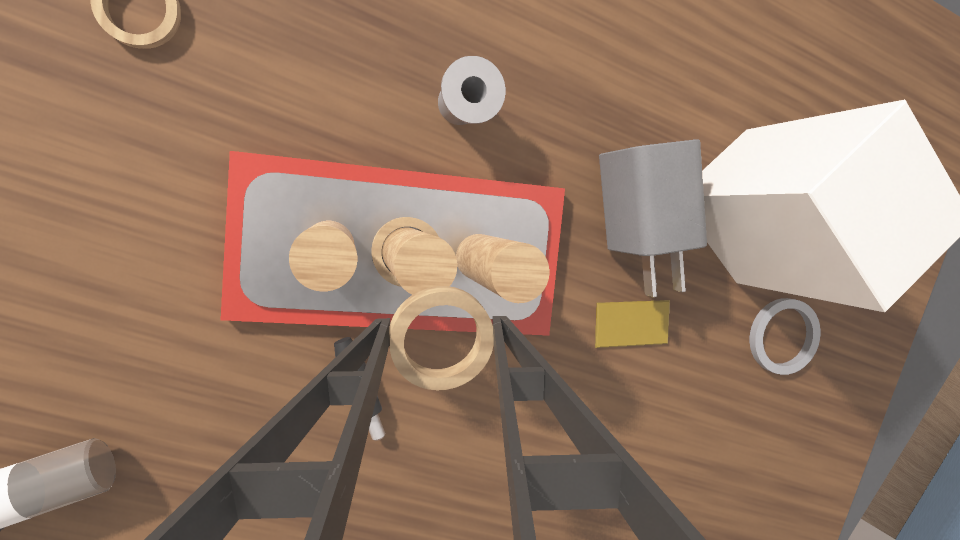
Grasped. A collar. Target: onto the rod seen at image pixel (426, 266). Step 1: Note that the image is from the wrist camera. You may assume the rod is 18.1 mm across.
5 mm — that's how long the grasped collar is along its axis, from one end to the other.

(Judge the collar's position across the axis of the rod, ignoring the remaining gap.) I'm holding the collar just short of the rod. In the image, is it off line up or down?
down

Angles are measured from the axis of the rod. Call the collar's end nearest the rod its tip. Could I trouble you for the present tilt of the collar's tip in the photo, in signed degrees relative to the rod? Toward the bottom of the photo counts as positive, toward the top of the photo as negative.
-9°

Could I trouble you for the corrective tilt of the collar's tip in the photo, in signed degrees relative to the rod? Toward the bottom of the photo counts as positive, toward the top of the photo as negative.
+9°

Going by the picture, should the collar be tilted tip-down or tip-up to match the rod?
tip-down
